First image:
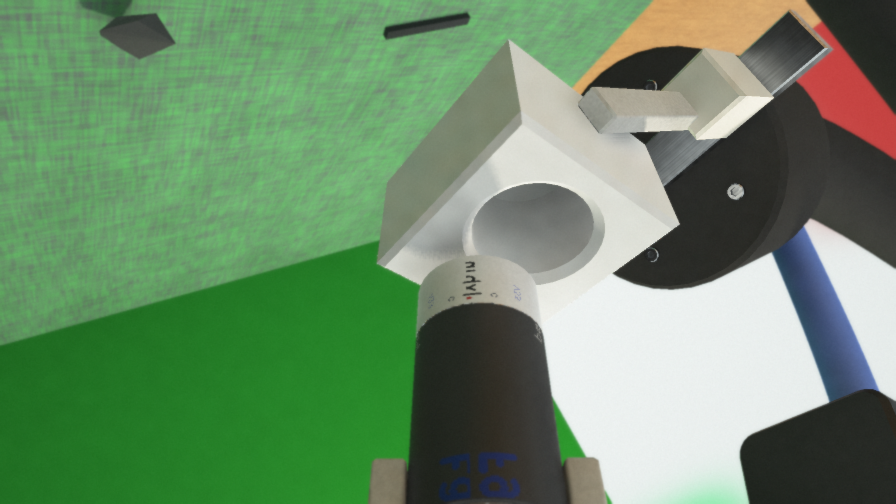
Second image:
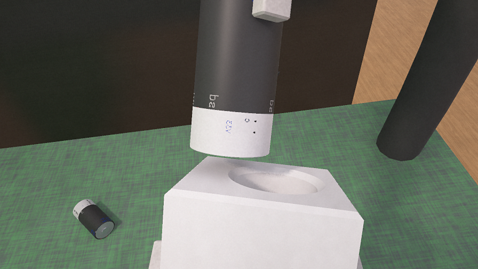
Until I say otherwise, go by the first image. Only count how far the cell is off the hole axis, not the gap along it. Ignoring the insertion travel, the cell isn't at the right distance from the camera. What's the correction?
Bring it closer to the camera.
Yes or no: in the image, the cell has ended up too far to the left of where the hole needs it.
Yes
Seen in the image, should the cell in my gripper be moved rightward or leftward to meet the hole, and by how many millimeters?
Rightward, 13 mm
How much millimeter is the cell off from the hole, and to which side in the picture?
13 mm to the left
